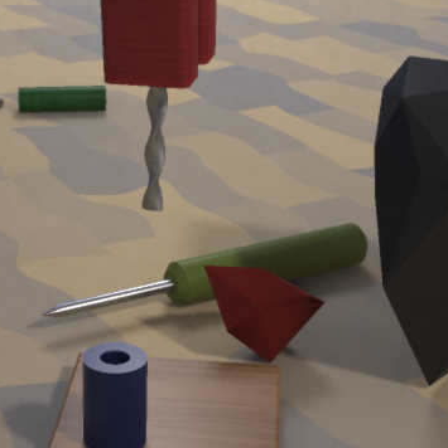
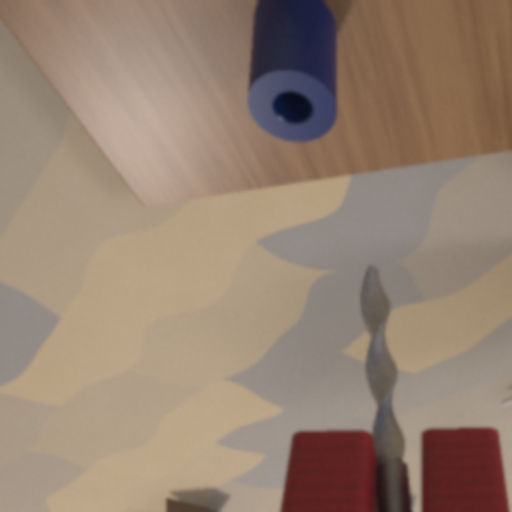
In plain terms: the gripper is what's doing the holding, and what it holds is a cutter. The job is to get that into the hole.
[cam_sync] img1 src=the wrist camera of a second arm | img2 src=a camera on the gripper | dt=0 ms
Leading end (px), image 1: [152, 209]
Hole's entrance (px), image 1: [115, 357]
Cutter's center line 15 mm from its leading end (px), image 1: [155, 136]
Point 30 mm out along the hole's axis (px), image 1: [115, 220]
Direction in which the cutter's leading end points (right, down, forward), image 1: [-0.02, 0.94, 0.35]
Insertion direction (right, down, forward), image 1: [0.01, 0.92, 0.40]
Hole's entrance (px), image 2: [292, 108]
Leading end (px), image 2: [372, 274]
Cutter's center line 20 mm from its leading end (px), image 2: [384, 398]
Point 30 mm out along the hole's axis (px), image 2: [287, 264]
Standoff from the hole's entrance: 28.7 mm
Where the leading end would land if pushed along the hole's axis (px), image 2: [368, 130]
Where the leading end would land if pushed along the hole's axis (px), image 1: [150, 336]
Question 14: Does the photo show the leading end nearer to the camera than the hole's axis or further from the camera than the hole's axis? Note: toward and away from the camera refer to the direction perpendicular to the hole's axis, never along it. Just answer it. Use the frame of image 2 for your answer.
Further
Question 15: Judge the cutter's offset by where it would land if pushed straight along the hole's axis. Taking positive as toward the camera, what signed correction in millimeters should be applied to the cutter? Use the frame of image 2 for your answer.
+2.9 mm
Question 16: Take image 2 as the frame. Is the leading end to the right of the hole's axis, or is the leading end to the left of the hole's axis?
Right
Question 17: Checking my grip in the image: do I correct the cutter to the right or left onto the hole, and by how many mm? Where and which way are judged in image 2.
Left, 11.4 mm
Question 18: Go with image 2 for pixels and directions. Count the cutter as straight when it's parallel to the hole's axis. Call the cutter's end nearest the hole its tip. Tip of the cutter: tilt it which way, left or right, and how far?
3.1° to the right
